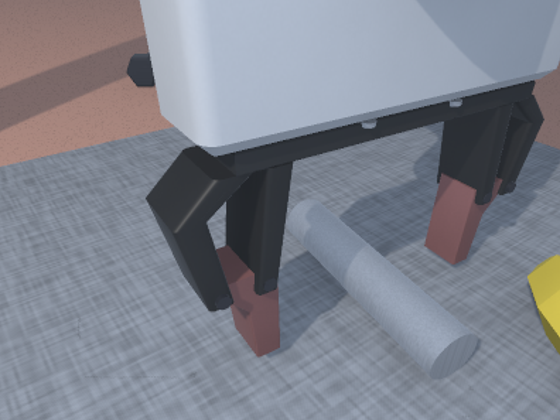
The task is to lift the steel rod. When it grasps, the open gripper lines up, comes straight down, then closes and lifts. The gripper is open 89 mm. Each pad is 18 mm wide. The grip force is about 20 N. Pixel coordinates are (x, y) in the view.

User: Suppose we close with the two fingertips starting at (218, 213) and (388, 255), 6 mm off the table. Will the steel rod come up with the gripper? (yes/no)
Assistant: no
